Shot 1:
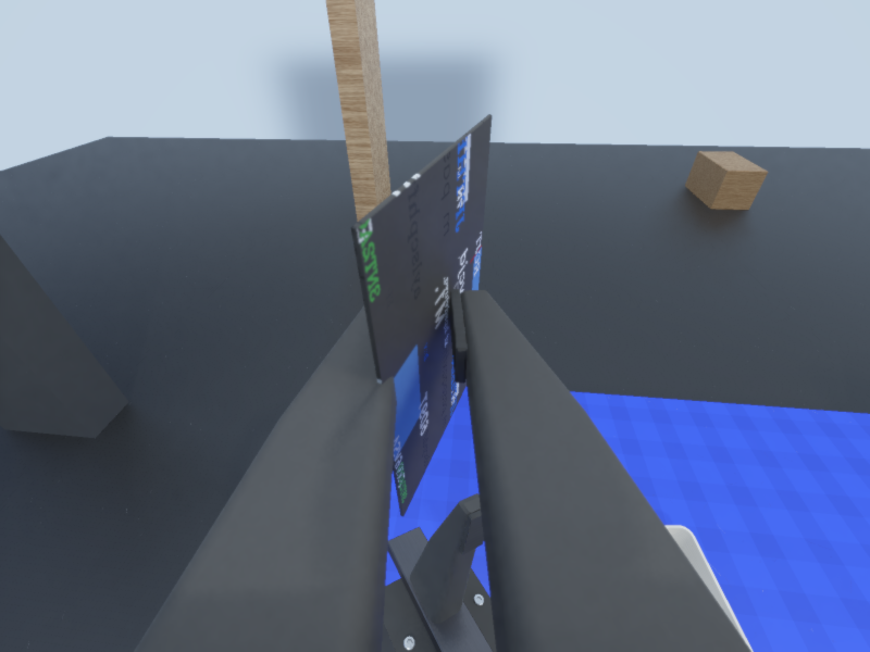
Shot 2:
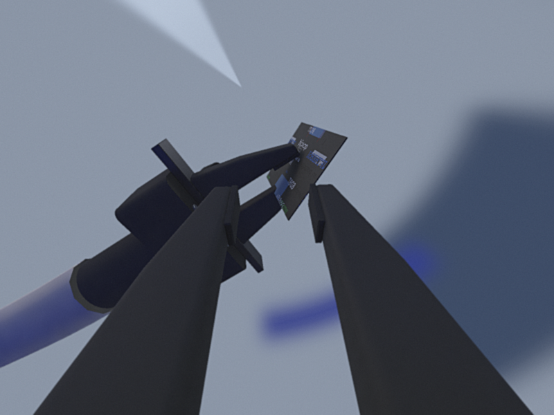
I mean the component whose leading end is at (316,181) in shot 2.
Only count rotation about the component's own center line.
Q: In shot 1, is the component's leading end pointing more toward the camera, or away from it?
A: away
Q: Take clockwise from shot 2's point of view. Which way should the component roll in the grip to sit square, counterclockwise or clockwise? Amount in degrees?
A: clockwise, 25 degrees
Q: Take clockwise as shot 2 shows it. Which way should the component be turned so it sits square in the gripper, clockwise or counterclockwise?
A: clockwise
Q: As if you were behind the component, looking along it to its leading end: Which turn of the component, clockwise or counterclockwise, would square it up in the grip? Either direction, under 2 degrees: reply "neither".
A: counterclockwise
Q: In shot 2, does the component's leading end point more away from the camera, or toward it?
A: toward
